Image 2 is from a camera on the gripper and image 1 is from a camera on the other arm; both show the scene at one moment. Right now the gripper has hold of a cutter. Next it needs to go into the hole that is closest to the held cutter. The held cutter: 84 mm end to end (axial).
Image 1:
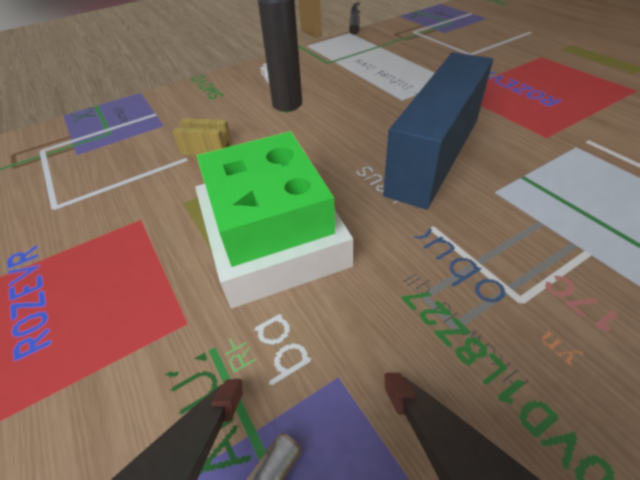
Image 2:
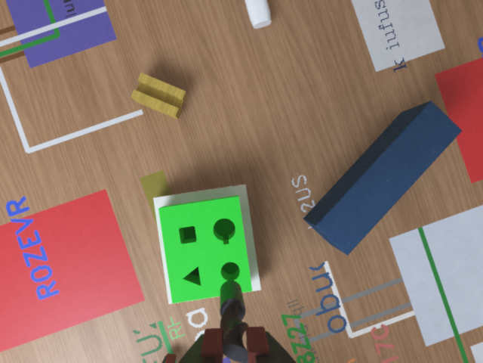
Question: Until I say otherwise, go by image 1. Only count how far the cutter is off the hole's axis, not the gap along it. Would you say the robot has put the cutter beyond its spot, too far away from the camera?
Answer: No
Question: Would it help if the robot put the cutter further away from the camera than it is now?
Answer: Yes
